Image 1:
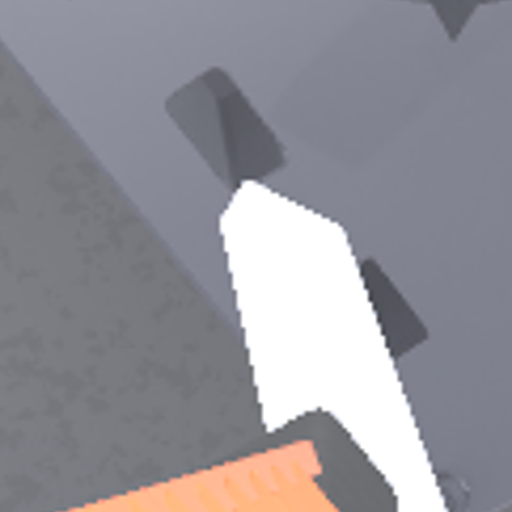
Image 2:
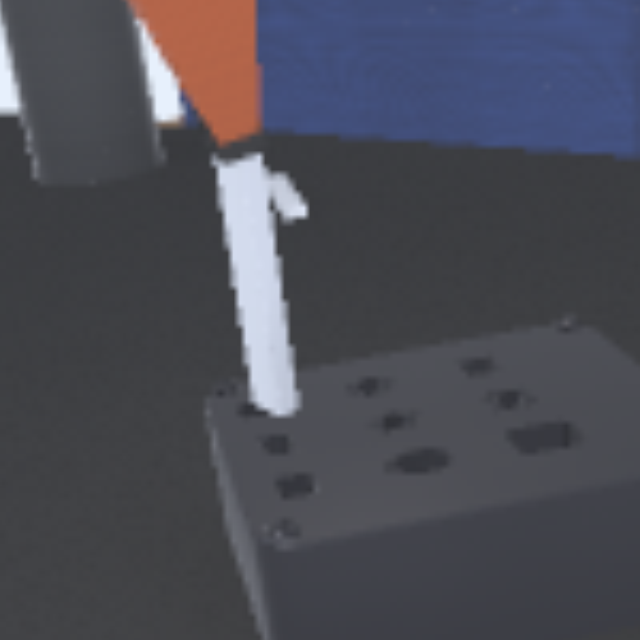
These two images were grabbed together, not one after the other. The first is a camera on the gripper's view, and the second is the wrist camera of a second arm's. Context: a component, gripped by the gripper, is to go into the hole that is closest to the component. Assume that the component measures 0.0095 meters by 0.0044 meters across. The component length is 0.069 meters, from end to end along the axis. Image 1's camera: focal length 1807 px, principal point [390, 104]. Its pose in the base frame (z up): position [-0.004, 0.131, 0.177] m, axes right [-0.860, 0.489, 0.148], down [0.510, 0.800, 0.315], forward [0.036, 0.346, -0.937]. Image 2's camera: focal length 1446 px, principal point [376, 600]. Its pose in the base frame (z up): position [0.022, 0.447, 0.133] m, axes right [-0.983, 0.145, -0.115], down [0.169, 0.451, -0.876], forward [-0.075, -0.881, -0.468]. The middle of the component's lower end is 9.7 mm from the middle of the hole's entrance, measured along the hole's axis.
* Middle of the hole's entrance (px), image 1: [228, 131]
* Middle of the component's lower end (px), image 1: [281, 224]
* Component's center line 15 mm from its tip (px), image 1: [306, 308]
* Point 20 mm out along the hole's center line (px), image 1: [244, 217]
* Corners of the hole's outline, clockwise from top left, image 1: [163, 103], [218, 65], [290, 159], [237, 196]
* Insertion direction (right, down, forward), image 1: [-0.15, -0.32, 0.94]
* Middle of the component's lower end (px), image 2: [276, 407]
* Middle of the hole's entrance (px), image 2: [277, 443]
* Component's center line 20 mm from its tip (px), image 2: [261, 307]
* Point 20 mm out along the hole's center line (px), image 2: [261, 346]
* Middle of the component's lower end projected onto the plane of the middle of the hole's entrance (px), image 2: [283, 454]
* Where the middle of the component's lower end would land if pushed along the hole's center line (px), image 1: [271, 182]
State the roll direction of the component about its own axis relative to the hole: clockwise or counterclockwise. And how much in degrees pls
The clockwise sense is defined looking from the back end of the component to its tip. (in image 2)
23.9 degrees counterclockwise
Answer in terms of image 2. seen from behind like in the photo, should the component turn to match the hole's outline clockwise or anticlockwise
clockwise
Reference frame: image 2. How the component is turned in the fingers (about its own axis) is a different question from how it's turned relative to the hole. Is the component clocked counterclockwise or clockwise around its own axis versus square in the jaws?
Counterclockwise
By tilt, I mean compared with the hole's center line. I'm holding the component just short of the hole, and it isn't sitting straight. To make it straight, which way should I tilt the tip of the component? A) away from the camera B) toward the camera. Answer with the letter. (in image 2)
B
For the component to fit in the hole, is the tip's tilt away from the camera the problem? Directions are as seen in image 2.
Yes
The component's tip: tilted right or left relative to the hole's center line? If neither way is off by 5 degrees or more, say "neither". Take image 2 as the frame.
neither
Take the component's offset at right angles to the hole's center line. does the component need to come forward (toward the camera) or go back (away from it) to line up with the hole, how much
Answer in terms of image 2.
back, 6.1 mm
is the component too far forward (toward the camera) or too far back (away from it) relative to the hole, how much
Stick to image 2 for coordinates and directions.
too far forward, 6.1 mm
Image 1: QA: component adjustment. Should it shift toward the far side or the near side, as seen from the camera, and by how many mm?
Near side, 5.5 mm
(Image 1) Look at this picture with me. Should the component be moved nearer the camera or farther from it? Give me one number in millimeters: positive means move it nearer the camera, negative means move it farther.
+5.5 mm
